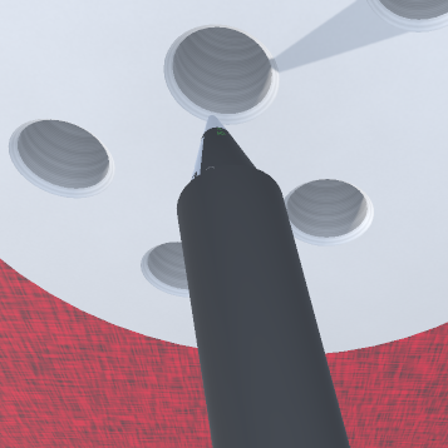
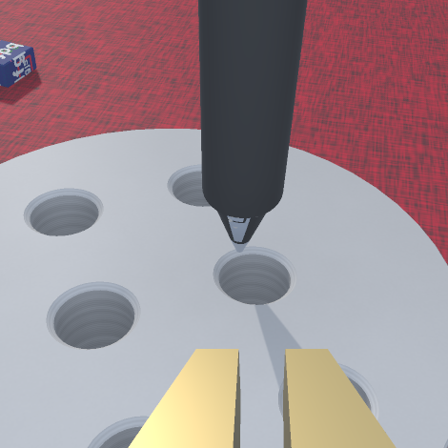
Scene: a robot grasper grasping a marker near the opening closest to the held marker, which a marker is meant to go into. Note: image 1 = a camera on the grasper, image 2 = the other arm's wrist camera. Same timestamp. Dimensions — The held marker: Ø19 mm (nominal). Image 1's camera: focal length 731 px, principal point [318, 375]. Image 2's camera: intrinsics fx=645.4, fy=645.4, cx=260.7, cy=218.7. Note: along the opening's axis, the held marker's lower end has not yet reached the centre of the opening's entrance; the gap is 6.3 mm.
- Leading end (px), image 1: [212, 119]
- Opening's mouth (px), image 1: [222, 77]
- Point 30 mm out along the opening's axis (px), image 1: [209, 187]
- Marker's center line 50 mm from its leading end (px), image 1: [253, 317]
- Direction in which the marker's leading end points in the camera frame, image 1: [-0.21, -0.82, 0.53]
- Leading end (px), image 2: [239, 249]
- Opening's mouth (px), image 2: [255, 274]
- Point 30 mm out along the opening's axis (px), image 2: [262, 182]
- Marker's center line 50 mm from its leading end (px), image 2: [247, 104]
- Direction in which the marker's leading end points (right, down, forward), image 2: [-0.06, 0.63, 0.78]
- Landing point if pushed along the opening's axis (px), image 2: [238, 266]
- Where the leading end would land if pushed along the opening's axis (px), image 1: [214, 98]
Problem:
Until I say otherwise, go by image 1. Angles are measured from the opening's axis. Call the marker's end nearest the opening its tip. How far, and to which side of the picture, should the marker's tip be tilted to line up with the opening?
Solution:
11.6° to the right
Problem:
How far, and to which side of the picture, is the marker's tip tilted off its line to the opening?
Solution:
11.6° to the left
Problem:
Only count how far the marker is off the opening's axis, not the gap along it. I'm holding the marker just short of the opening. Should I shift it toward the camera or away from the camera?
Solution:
I should shift it toward the camera.
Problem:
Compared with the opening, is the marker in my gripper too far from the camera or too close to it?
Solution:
It's too far from the camera.
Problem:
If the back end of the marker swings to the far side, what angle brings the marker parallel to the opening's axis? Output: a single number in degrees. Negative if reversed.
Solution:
3.7
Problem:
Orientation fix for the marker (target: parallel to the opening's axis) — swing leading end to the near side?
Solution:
Yes
